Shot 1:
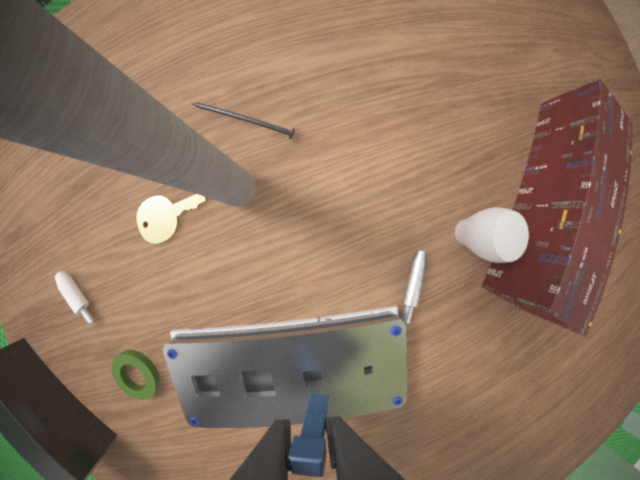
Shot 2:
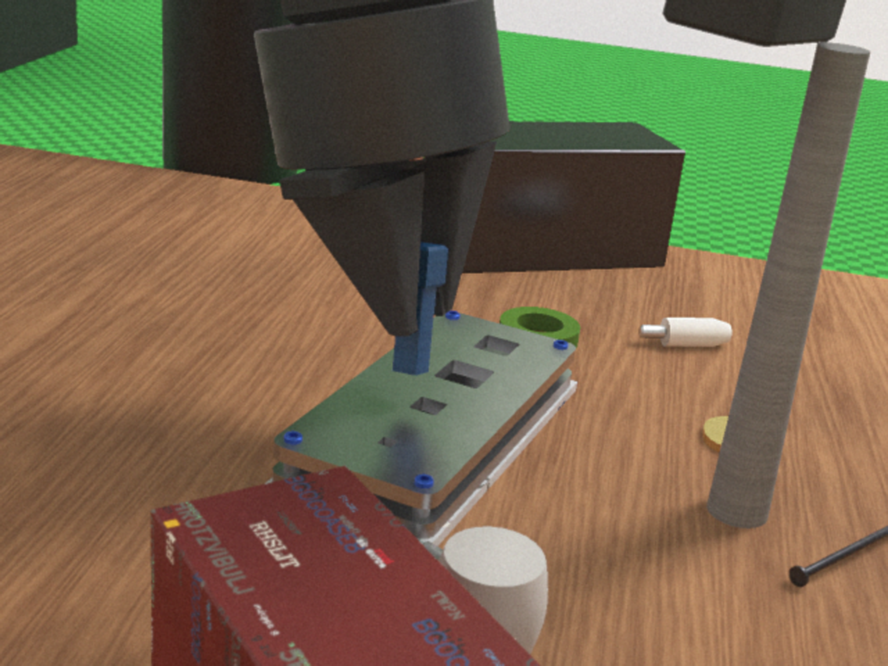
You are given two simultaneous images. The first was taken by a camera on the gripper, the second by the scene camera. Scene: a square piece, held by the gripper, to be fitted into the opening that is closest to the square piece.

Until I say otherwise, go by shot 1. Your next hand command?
Tilt the square piece's back end 12 degrees to the right and 6 degrees toward the viewer, pivoting on its leading end. Turn it 5 degrees anticlockwise, as seen from its back end. Shift the square piece 2.0 mm to the left and 6.7 mm toward the viewer. Then push it straight in.
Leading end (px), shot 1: (319, 401)
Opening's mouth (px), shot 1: (313, 378)
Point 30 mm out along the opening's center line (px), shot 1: (317, 414)
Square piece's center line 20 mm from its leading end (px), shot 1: (313, 430)
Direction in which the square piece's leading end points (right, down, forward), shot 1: [0.12, -0.19, 0.97]
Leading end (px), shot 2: (410, 371)
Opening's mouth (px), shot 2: (428, 405)
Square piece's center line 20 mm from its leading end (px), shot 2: (415, 310)
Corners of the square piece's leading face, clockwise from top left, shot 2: (391, 370), (405, 366), (429, 371), (415, 375)
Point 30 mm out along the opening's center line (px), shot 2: (436, 321)
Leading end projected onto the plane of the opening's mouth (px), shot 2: (407, 402)
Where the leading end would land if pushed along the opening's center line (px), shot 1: (318, 388)

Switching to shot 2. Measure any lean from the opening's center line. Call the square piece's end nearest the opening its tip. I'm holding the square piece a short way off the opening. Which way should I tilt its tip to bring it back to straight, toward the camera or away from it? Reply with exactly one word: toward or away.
away

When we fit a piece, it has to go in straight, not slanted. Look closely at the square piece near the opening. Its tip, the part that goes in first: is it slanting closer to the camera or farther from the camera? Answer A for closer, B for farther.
A
